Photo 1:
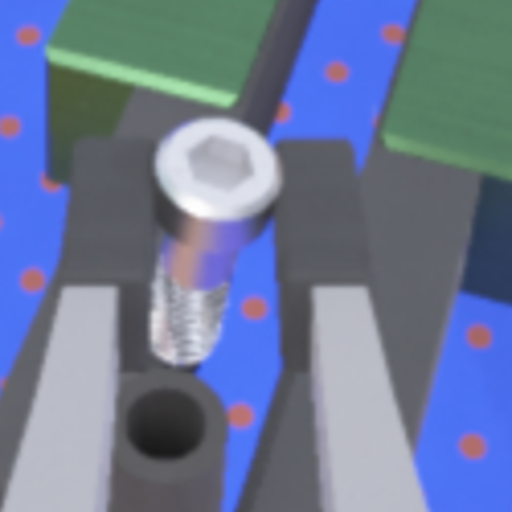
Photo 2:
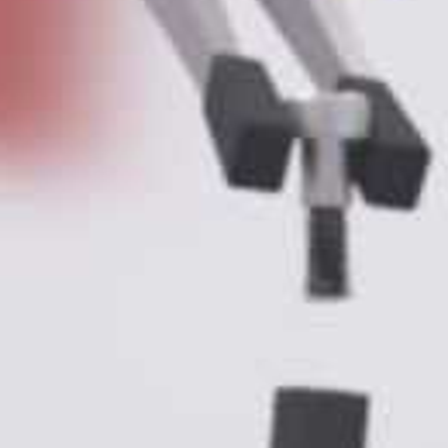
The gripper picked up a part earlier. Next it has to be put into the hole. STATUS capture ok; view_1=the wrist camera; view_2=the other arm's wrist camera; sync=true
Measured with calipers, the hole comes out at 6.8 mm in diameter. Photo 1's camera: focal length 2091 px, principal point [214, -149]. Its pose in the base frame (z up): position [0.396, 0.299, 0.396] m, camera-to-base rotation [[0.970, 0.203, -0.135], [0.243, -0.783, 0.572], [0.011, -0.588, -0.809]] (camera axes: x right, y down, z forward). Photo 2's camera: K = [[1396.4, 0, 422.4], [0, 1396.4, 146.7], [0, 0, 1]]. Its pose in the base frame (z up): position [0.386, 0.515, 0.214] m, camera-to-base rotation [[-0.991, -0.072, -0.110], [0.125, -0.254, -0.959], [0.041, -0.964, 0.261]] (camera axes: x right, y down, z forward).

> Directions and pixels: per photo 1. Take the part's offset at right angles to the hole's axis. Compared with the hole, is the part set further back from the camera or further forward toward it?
Further back
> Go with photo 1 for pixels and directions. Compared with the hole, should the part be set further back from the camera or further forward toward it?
Further forward
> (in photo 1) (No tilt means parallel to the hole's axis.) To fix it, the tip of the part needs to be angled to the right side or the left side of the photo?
It needs to be angled to the right side.
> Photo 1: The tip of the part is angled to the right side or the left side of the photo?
It is angled to the left side.
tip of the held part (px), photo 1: [180, 334]
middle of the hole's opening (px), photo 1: [165, 424]
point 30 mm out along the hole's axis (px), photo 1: [172, 209]
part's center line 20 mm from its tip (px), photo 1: [216, 181]
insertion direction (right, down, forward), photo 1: [-0.03, 0.71, 0.70]
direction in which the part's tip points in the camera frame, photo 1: [-0.14, 0.72, 0.68]
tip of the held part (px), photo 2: [327, 299]
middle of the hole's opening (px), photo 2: [322, 391]
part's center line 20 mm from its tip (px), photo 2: [325, 115]
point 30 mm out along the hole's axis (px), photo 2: [346, 120]
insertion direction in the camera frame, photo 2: [-0.08, 0.99, -0.10]
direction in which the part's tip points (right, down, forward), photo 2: [0.01, 1.00, -0.04]
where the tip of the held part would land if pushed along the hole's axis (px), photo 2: [319, 393]
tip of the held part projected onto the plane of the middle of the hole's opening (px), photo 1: [178, 400]
